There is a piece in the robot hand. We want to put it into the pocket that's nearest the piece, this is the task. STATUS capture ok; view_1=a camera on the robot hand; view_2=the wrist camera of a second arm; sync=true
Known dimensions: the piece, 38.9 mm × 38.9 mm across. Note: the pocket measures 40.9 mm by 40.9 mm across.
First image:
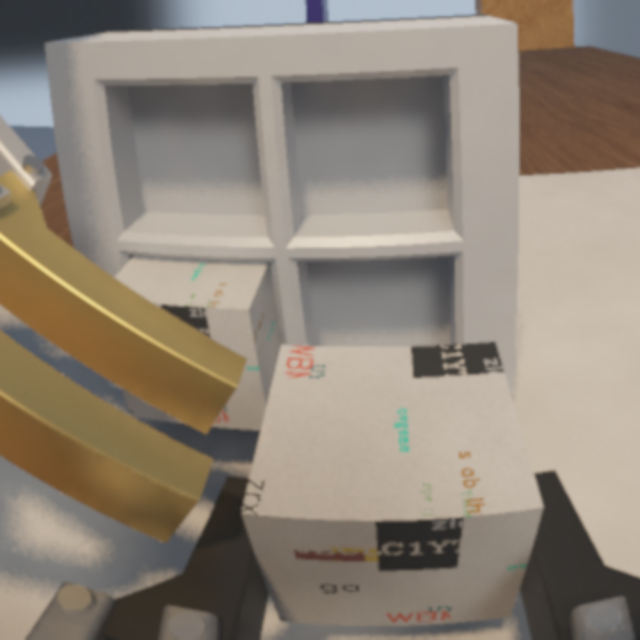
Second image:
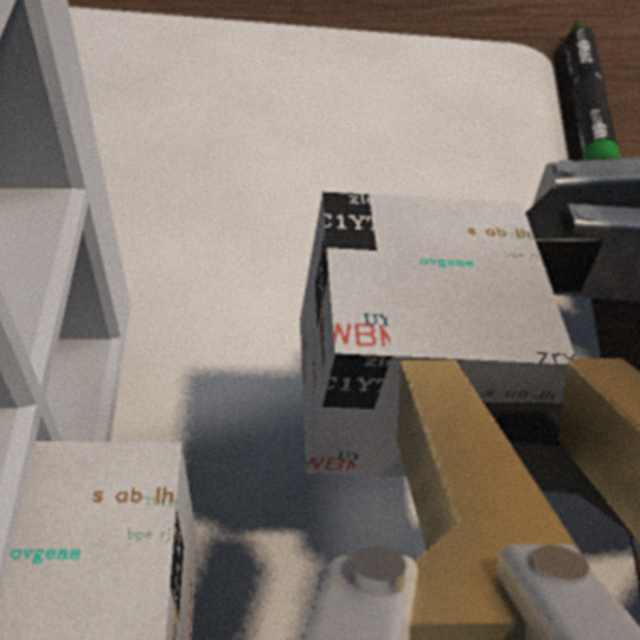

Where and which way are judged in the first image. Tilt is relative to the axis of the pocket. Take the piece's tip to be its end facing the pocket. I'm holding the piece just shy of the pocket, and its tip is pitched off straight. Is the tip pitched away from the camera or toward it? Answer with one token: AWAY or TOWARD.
TOWARD

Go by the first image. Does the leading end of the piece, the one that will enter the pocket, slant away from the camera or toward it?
toward

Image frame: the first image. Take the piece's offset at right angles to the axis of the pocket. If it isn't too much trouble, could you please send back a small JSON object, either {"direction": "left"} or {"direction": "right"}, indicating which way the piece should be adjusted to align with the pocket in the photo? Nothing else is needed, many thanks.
{"direction": "left"}

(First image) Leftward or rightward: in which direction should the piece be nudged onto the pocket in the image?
Leftward

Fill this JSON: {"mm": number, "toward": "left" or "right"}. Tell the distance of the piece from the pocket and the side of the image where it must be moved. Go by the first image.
{"mm": 2.2, "toward": "left"}

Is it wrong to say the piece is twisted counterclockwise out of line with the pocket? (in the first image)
Yes

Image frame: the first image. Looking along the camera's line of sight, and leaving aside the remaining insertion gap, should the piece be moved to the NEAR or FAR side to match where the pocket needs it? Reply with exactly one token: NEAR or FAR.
FAR

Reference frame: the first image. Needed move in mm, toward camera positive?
-6.3 mm
